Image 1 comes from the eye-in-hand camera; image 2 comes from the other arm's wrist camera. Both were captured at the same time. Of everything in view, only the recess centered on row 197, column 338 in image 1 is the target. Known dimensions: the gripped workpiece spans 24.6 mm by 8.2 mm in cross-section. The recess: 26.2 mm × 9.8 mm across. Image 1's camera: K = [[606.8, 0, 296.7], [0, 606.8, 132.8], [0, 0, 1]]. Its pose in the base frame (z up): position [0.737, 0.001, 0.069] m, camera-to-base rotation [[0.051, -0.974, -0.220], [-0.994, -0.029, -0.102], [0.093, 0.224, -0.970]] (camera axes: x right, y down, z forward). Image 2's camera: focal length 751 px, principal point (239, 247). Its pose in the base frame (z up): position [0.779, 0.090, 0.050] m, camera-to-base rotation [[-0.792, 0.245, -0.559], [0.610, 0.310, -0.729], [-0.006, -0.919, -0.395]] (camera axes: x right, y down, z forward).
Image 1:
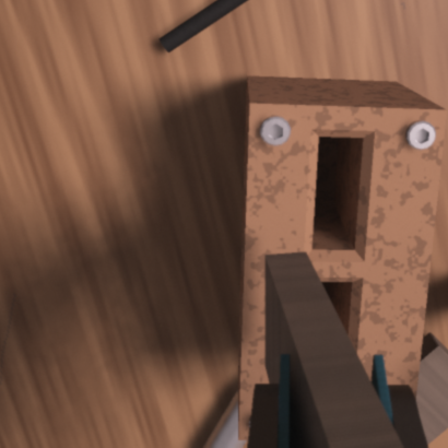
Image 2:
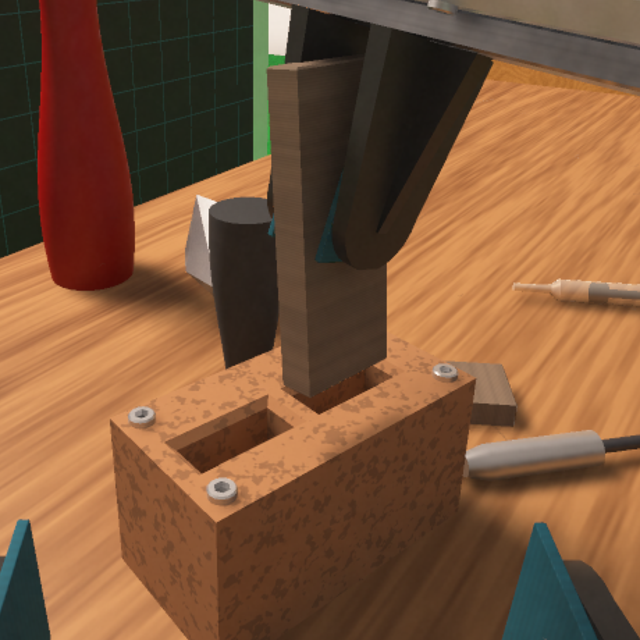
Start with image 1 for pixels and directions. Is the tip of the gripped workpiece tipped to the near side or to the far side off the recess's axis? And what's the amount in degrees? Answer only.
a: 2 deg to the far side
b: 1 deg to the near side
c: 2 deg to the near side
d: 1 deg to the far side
c

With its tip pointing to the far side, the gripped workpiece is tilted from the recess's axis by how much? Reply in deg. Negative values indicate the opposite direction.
-2

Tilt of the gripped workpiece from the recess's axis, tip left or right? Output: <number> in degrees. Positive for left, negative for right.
5

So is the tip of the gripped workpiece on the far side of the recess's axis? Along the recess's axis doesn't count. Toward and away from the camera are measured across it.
Yes

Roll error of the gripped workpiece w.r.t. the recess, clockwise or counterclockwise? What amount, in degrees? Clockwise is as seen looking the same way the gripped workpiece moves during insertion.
2 deg counterclockwise

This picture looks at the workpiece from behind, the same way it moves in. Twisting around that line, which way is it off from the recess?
Counterclockwise.
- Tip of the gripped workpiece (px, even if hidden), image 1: (284, 309)
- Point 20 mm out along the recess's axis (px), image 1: (355, 232)
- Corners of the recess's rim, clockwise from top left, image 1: (319, 138), (365, 139), (356, 253), (312, 253)
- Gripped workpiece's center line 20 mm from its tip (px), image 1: (305, 369)
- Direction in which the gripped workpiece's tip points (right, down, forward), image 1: [-0.19, -0.23, 0.95]
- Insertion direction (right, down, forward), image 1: [-0.09, -0.22, 0.97]
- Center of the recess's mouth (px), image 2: (236, 431)
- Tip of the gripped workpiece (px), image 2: (336, 372)
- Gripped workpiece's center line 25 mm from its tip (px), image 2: (333, 266)
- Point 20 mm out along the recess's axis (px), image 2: (235, 355)
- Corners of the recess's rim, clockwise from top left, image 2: (176, 443), (267, 400), (294, 420), (201, 466)
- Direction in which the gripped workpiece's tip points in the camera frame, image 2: [0.06, 0.95, 0.32]
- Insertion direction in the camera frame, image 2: [0.01, 0.92, 0.39]
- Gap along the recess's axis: 14.1 mm
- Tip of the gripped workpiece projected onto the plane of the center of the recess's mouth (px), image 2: (333, 425)
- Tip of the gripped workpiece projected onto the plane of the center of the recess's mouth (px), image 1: (280, 276)

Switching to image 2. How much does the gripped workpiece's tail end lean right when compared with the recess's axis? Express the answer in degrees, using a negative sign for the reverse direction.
-4
